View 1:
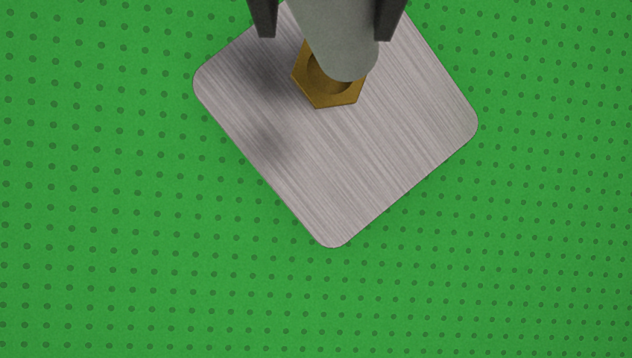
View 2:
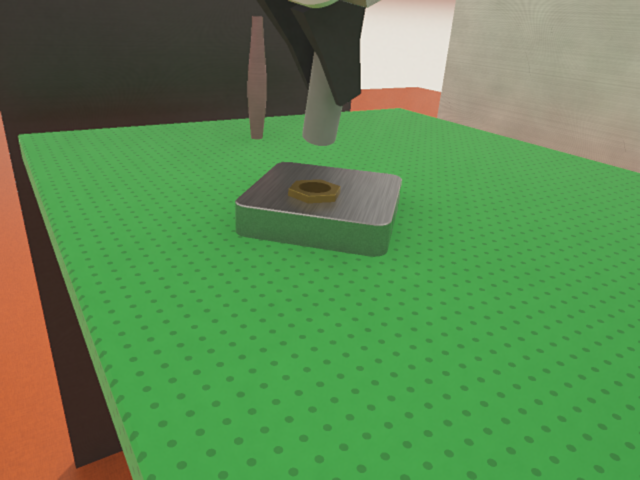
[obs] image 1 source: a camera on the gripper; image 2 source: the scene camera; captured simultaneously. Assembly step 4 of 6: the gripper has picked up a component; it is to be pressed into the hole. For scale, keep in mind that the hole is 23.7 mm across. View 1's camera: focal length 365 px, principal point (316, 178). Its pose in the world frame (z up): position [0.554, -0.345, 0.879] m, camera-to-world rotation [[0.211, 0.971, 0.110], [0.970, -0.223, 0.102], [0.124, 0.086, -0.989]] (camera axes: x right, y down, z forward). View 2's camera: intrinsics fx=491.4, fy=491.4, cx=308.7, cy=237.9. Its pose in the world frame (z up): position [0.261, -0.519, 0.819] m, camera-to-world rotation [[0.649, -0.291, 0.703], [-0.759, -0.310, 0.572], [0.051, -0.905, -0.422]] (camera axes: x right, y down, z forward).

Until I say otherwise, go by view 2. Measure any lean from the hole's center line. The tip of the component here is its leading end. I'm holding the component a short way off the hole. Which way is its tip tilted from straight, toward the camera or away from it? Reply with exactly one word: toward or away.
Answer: away
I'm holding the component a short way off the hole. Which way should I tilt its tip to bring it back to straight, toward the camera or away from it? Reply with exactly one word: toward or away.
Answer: toward
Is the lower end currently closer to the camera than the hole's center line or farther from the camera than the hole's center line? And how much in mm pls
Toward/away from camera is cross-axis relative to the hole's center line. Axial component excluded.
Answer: farther, 1 mm
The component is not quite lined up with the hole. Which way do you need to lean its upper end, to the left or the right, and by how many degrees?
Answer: To the left, 6°
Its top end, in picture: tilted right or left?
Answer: right
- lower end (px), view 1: (347, 51)
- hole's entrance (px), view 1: (331, 69)
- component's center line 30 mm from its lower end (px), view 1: (336, 12)
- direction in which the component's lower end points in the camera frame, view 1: [0.19, 0.04, 0.98]
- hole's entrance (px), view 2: (314, 187)
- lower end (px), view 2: (319, 136)
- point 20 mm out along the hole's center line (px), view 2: (316, 160)
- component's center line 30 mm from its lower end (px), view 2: (325, 96)
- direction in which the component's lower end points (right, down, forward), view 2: [-0.14, 0.71, 0.69]
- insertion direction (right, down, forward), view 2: [-0.05, 0.91, 0.42]
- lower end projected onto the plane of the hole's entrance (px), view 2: (315, 187)
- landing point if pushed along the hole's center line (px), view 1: (331, 71)
